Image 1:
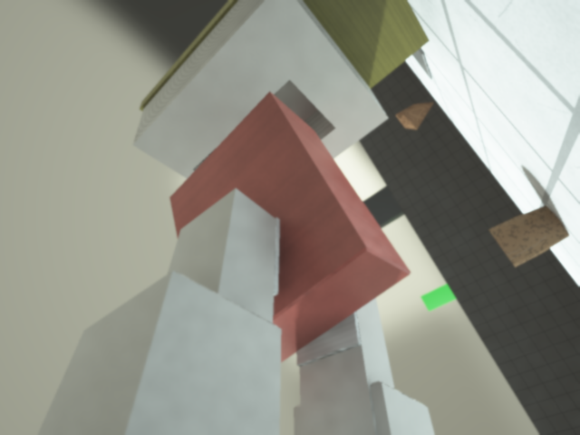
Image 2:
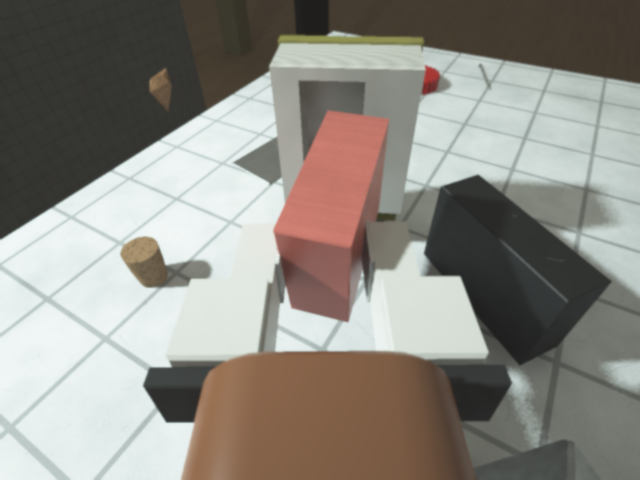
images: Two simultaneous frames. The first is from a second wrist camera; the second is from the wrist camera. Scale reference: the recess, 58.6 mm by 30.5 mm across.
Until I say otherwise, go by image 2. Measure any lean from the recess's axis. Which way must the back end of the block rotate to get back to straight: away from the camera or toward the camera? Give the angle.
Toward the camera, 8°
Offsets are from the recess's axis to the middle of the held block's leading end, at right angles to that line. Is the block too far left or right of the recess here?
right
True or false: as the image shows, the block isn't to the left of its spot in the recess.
True
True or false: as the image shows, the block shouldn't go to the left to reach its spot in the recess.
False
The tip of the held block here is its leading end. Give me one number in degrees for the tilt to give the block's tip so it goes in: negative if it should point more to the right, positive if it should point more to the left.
+10°
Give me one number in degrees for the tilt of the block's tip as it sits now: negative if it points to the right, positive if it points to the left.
-10°
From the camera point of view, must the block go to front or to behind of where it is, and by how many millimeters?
To behind, 1.4 mm
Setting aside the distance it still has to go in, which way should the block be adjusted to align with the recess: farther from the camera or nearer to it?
Farther
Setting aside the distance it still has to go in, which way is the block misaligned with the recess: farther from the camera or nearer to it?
Nearer
